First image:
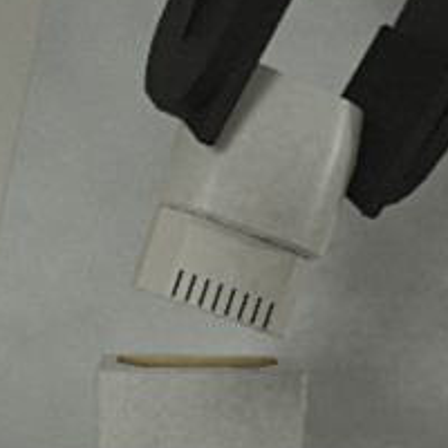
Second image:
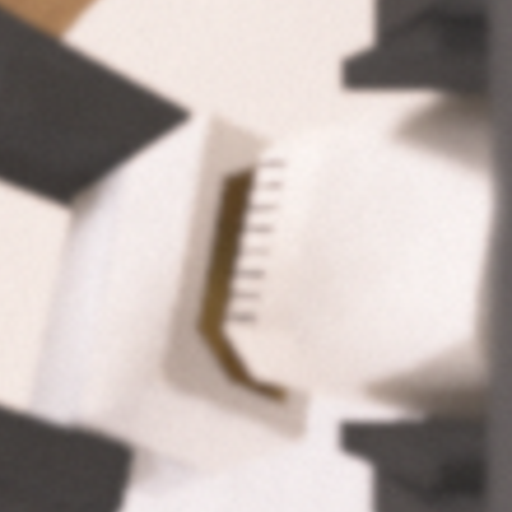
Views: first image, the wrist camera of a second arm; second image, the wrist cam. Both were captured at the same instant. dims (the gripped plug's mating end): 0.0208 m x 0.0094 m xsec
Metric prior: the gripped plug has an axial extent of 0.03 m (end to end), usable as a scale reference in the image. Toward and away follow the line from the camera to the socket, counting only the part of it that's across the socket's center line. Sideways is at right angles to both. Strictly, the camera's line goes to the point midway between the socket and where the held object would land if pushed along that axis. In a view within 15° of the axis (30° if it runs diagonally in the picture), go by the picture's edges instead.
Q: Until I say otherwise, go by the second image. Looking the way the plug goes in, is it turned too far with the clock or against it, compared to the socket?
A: Against it

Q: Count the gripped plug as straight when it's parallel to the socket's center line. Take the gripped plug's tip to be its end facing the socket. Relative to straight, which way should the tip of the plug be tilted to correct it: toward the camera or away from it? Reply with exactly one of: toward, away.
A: toward

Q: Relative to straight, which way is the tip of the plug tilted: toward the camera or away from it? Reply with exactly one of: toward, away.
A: away

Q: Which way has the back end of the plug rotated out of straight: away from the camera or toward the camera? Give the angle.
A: Toward the camera, 11°

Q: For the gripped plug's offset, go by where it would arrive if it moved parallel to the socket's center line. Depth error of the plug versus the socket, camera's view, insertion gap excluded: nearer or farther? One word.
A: nearer

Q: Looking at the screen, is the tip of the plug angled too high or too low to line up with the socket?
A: Too high

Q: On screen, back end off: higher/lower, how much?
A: Lower, 16°
